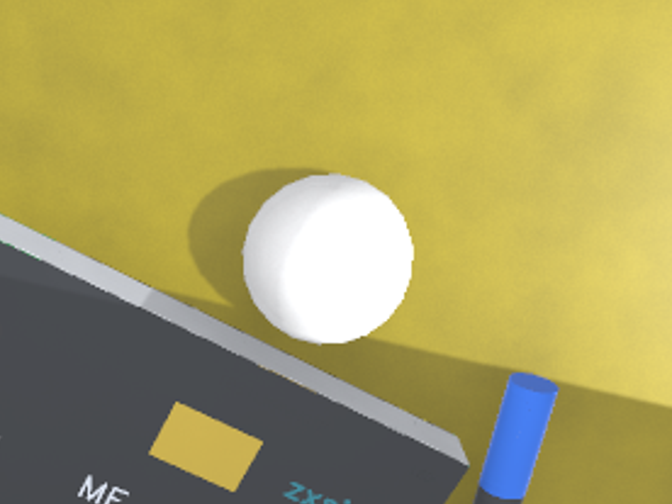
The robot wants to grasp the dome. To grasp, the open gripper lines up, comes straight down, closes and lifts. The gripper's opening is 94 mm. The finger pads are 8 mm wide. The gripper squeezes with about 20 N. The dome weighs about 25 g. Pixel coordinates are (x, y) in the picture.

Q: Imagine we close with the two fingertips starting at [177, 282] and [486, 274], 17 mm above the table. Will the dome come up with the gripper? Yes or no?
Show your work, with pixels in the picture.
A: Way in: clear.
The fingers overlap it by 10 mm from their tips.
They meet a corner or a slope.
That's too steep for friction to hold.
Answer: No
